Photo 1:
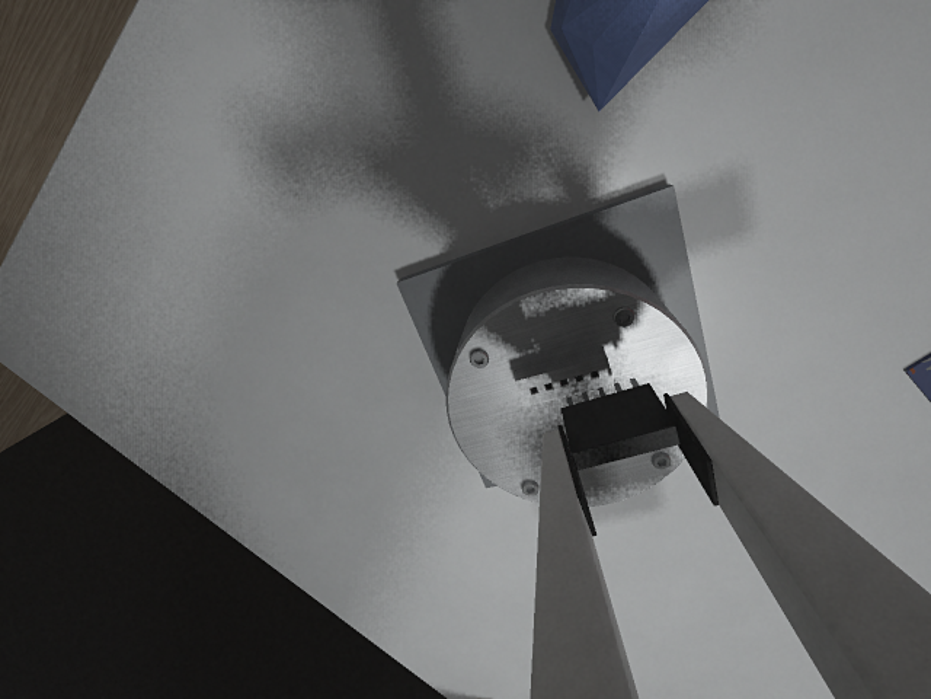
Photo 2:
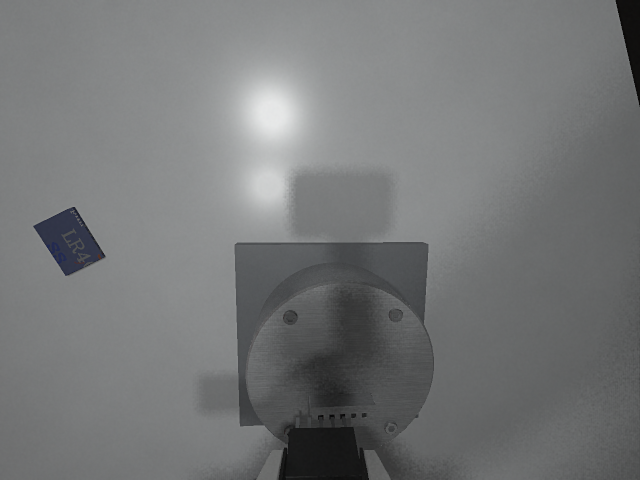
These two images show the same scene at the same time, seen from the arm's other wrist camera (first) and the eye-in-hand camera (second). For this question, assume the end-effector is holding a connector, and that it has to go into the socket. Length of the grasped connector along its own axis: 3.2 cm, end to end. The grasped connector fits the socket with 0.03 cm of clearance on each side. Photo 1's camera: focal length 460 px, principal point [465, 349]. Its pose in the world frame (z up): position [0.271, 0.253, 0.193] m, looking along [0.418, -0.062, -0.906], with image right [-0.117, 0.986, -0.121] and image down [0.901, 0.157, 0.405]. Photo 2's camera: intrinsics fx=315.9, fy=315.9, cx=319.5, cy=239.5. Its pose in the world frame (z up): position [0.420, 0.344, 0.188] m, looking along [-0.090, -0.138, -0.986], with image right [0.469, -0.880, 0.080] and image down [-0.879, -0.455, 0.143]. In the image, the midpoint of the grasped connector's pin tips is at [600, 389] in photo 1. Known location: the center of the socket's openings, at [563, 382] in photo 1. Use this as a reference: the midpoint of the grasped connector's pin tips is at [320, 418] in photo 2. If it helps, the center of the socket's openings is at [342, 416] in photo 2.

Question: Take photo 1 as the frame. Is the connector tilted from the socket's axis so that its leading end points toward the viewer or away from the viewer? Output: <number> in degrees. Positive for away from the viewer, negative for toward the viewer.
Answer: 0

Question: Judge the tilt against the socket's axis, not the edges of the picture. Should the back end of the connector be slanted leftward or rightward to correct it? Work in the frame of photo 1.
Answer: It should be slanted leftward.

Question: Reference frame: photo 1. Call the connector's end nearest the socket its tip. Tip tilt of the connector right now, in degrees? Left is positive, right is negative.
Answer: +3°

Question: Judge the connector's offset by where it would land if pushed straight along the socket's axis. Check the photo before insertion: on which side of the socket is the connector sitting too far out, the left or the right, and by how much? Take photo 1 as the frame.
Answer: The right, 10.8 mm

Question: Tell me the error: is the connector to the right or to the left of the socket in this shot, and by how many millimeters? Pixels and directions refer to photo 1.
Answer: To the right, 10.8 millimeters
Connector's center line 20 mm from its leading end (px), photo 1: [614, 423]
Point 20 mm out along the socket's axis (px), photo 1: [568, 415]
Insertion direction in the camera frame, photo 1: [0.12, -0.40, 0.91]
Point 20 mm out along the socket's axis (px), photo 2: [350, 451]
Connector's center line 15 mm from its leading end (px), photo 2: [322, 445]
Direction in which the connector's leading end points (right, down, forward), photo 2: [-0.03, -0.15, 0.99]
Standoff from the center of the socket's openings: 4.7 mm
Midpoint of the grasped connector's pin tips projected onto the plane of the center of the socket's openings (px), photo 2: [320, 411]
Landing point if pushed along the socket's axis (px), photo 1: [598, 382]
